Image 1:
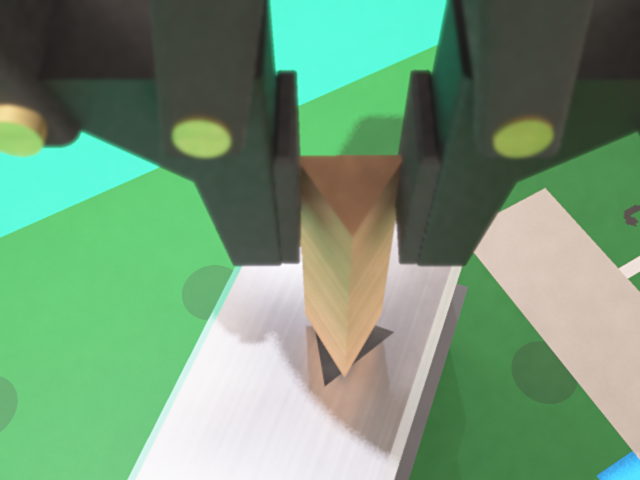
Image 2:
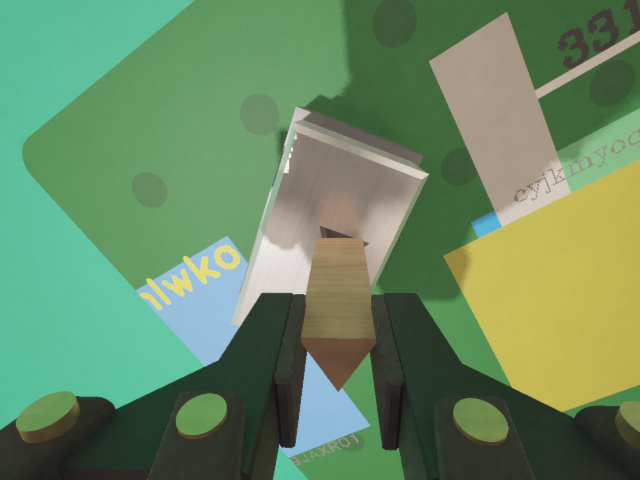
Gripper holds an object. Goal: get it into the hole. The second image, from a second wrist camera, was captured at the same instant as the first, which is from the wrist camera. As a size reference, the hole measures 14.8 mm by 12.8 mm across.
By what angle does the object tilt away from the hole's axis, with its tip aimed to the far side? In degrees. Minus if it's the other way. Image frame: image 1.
0
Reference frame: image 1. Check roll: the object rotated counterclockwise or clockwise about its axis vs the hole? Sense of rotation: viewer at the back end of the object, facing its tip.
Counterclockwise
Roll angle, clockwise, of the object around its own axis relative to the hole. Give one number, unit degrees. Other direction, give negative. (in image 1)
-21
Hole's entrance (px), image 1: [343, 339]
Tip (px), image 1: [343, 334]
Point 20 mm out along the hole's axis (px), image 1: [347, 283]
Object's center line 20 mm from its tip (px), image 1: [346, 276]
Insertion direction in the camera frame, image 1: [0.00, 0.51, 0.86]
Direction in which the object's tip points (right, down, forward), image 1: [0.01, 0.51, 0.86]
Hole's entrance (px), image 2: [339, 247]
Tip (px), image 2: [339, 250]
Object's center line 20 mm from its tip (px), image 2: [338, 286]
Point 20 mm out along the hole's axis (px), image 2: [339, 283]
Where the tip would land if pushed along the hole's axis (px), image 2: [339, 247]
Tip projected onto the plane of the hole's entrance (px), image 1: [343, 338]
